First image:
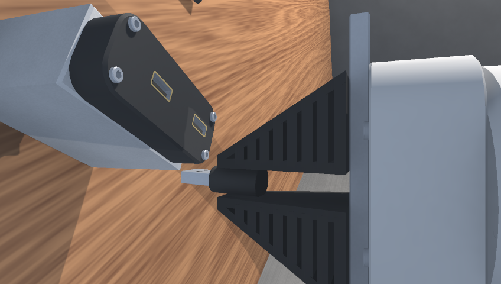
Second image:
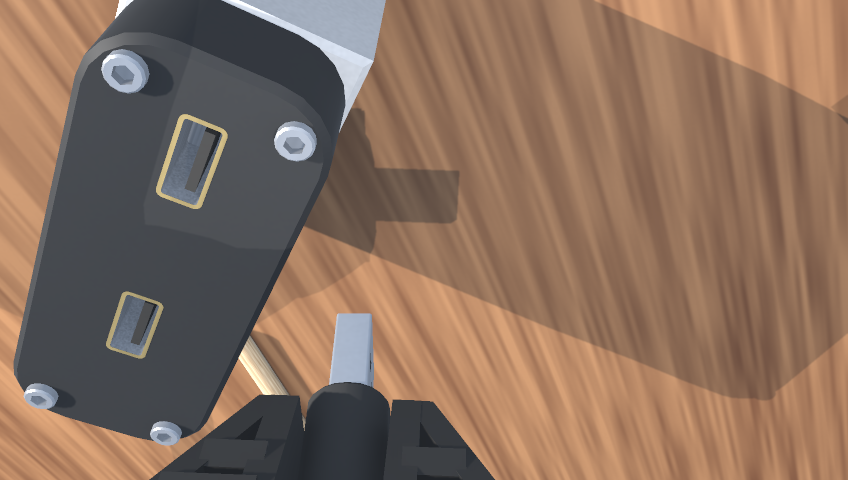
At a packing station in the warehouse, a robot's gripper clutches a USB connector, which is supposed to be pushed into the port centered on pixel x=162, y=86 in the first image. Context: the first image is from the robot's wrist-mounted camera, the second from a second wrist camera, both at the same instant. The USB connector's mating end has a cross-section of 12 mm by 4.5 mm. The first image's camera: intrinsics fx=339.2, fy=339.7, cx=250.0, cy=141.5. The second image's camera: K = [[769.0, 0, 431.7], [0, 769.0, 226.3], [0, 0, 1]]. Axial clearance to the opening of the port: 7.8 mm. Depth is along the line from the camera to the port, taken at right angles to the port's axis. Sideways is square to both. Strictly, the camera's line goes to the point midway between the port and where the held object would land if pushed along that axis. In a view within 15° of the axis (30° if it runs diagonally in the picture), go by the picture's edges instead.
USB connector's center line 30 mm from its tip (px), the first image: x=262, y=182
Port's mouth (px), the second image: x=134, y=326
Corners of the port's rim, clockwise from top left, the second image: x=126, y=293, x=159, y=305, x=140, y=356, x=109, y=346
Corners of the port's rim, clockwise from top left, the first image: x=154, y=72, x=171, y=90, x=169, y=100, x=151, y=83
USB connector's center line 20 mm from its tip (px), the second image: x=345, y=476
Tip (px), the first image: x=189, y=175
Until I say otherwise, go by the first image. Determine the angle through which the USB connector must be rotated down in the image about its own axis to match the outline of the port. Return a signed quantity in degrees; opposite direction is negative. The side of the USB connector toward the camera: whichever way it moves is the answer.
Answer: -25
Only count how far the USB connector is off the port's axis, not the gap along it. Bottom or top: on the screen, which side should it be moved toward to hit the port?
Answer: top
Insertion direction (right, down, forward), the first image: [-0.94, 0.00, 0.35]
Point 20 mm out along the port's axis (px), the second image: x=81, y=440
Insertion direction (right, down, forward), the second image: [0.03, -0.62, 0.78]
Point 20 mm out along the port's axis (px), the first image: x=209, y=83
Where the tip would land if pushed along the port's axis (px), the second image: x=362, y=302
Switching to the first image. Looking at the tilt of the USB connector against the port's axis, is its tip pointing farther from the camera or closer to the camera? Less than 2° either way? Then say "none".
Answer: none
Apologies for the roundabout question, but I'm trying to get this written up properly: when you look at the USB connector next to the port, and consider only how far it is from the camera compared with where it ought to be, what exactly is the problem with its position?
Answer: It's too far from the camera
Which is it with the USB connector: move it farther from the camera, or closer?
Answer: Move it closer to the camera, 5.4 mm.
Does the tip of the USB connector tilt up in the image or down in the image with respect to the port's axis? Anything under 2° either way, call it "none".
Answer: Up
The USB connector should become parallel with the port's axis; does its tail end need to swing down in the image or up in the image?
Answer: Up
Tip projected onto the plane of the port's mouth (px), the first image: x=171, y=174
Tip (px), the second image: x=356, y=343
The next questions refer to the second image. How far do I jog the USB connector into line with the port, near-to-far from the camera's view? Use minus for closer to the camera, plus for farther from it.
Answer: +17.2 mm
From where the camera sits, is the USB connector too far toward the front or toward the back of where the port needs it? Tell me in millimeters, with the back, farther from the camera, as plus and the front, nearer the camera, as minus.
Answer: -17.2 mm
